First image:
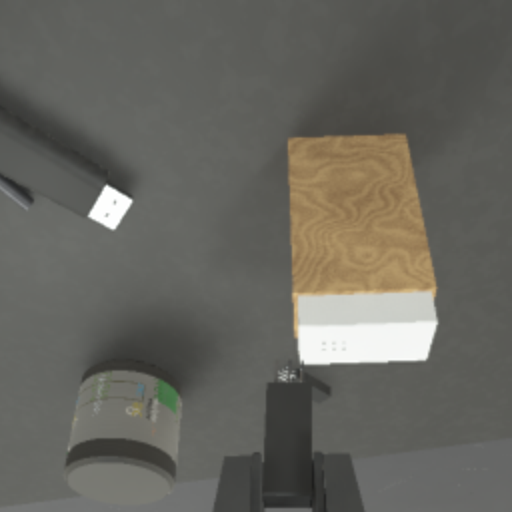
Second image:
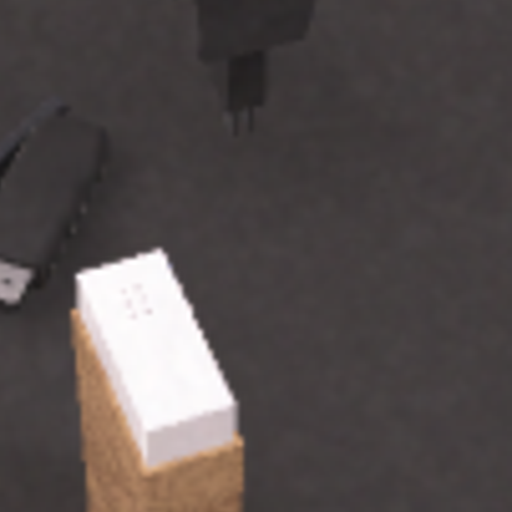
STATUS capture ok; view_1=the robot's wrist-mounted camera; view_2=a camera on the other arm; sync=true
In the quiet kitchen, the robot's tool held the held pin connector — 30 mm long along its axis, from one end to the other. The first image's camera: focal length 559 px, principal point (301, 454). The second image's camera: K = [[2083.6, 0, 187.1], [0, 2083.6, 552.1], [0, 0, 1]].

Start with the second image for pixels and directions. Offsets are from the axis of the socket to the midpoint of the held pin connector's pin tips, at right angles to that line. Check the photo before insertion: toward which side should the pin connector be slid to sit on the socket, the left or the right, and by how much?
The left, 16.6 mm
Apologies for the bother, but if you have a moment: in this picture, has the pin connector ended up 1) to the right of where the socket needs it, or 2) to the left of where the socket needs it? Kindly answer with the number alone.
1
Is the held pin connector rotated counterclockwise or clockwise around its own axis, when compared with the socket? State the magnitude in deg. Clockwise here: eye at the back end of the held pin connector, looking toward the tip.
Unclear from this view: somewhere between 12 degrees clockwise and 17 degrees counterclockwise. A closer look or another angle would help.
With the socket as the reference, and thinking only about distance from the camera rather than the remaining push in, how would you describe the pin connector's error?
Further from the camera than the target
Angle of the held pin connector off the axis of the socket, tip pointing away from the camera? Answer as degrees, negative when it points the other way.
-2
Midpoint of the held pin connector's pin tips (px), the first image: (289, 364)
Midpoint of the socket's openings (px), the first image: (334, 346)
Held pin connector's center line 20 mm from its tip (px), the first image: (288, 450)
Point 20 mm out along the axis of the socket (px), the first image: (339, 412)
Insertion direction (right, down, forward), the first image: [-0.03, -0.88, 0.48]
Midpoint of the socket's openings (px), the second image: (135, 301)
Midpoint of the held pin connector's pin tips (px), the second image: (237, 122)
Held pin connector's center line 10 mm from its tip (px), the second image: (237, 75)
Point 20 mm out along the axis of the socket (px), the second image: (131, 218)
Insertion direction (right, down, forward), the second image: [0.01, 0.53, 0.85]
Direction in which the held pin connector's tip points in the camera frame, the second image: [0.02, 0.56, 0.83]
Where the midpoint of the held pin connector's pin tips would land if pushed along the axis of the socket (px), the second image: (235, 216)
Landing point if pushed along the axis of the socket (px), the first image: (287, 284)
